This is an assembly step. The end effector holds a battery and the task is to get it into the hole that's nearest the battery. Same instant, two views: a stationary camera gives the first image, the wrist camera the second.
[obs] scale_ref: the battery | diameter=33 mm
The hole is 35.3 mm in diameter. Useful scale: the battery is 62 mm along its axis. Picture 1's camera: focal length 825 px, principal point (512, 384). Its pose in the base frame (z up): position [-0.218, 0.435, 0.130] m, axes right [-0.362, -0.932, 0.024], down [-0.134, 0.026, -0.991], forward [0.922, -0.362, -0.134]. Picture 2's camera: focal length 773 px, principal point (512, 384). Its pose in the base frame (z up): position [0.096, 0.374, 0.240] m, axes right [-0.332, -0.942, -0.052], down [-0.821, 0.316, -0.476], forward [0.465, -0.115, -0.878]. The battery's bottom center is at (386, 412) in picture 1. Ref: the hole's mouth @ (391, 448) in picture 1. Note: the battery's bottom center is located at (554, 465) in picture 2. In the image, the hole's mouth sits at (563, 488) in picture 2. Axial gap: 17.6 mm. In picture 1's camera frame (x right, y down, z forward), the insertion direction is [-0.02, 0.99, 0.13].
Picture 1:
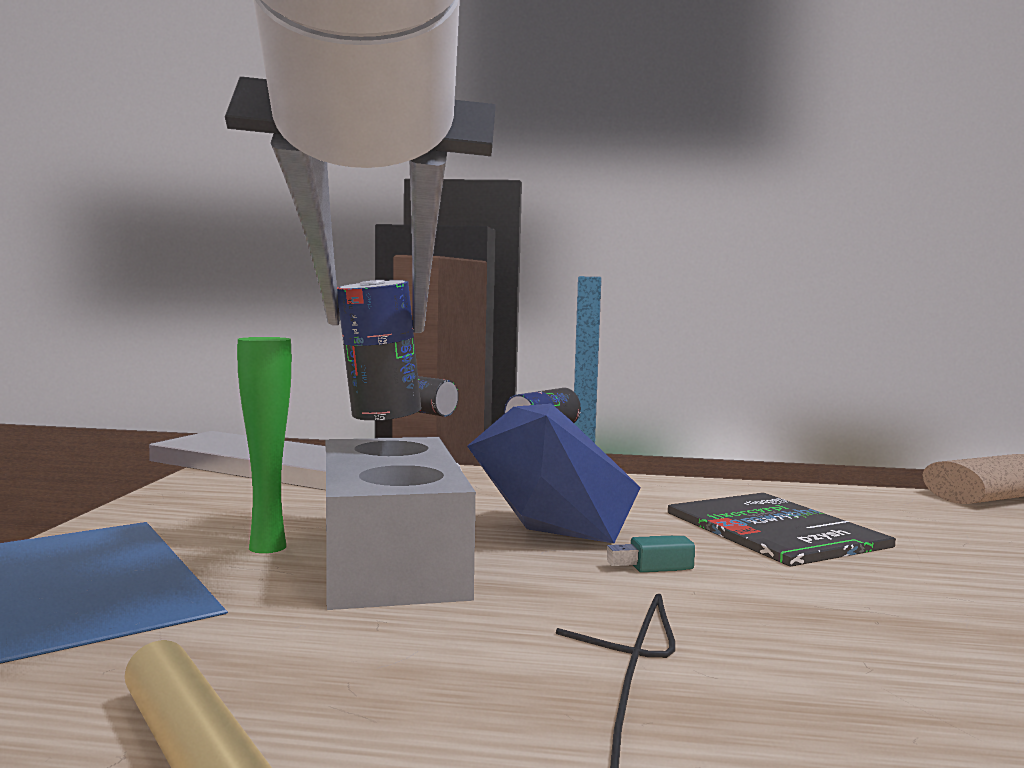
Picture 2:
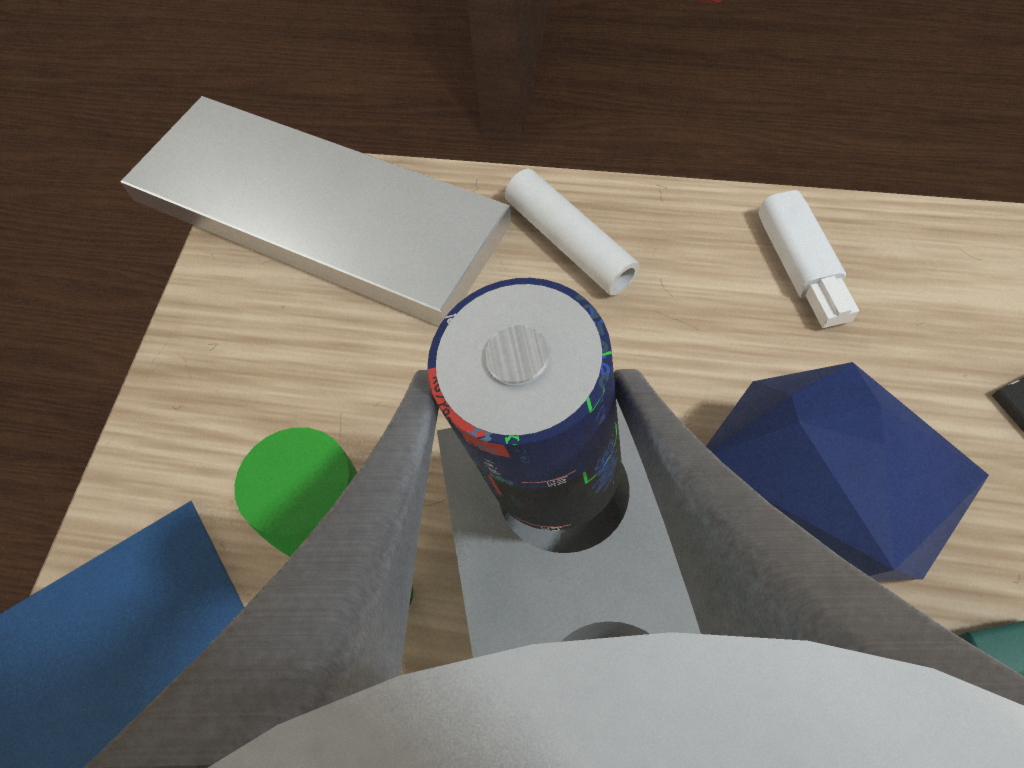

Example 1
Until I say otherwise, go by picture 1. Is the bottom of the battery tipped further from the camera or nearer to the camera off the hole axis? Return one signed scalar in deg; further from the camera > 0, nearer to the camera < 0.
3
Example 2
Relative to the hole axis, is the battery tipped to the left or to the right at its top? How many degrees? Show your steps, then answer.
Bottom at (386, 412)
50 mm back along its center line: (375, 307)
If it were straight, that would be at (387, 306)
The difference has a component of 12.0 px to the left
At about 2.17 px/mm, that's 12.0 / 2.17 = 5.5 mm
Its top leans asin(5.5 / 50) = 6° that way, so its bottom points to the right
So: 6° left
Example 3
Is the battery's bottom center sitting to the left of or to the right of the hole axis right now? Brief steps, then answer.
Bottom at (386, 412), hole at (391, 448)
Gap along the axis ≈ 17.6 mm
Pushed straight in, it lands at (386, 448)
Its miss has a component of 4.9 px to the left
Scale that way ≈ 2.1 px/mm
Offset = 4.9 / 2.1 = 2.3 mm
So: left
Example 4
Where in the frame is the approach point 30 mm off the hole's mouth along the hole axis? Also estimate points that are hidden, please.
(391, 386)
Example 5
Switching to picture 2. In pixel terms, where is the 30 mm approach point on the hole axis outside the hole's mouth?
(563, 442)
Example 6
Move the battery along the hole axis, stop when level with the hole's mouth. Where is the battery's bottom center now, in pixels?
(554, 490)
